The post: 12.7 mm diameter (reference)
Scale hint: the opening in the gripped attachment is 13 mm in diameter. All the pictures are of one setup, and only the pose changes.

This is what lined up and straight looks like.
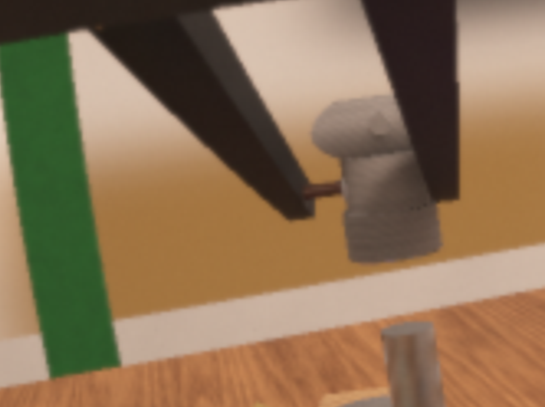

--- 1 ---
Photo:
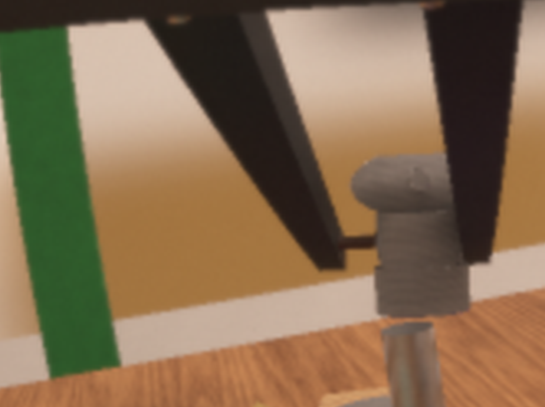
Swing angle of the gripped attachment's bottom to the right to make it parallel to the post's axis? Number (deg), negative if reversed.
5

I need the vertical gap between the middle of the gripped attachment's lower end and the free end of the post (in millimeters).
3.7

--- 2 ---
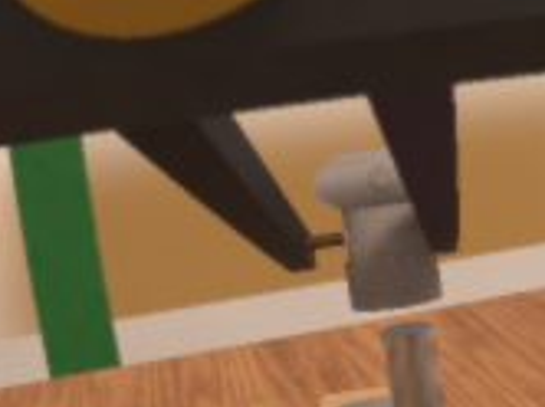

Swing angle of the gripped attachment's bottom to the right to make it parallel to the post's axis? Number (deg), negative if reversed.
0

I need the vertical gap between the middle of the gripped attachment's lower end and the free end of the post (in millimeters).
5.4

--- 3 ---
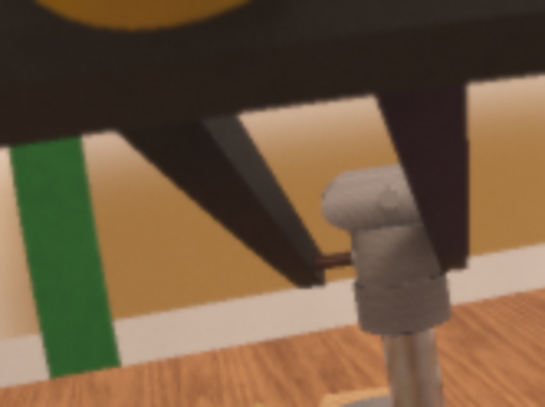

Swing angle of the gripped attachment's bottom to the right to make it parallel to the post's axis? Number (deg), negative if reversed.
0

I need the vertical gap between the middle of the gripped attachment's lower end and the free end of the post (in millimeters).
1.5

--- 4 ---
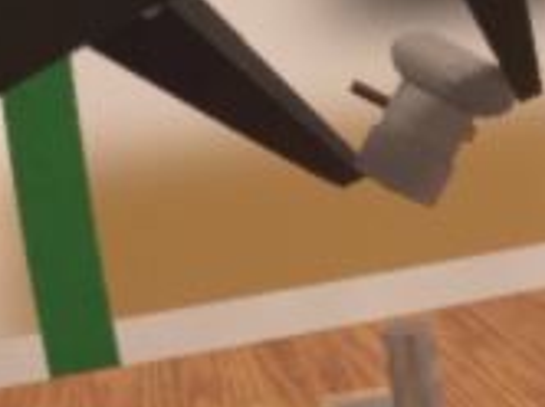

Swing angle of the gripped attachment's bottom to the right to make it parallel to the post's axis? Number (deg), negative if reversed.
35

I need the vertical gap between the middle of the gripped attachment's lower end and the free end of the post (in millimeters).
32.4

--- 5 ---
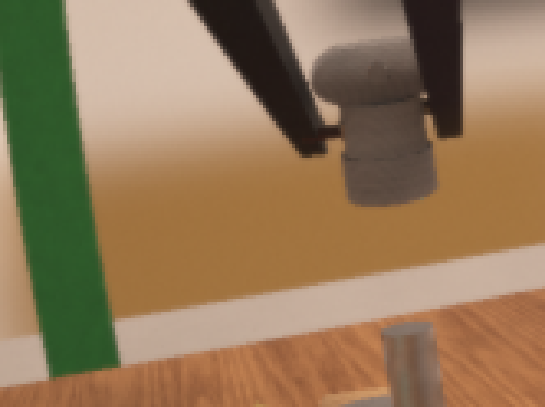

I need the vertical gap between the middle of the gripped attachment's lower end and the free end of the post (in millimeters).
30.5

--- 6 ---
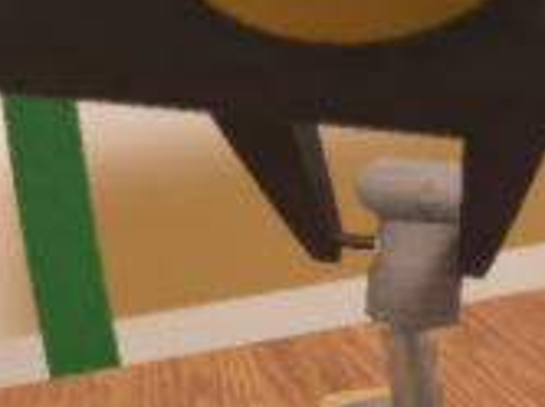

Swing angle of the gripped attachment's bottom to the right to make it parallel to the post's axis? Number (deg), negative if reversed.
13

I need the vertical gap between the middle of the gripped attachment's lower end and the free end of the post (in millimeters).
2.6

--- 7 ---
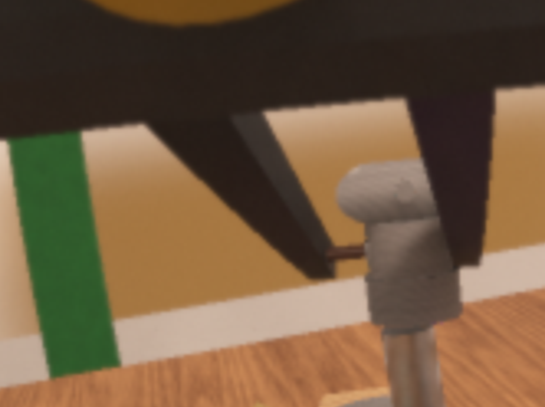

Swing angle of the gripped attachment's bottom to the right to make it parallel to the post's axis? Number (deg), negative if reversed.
2

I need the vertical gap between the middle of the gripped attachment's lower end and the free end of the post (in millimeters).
2.4
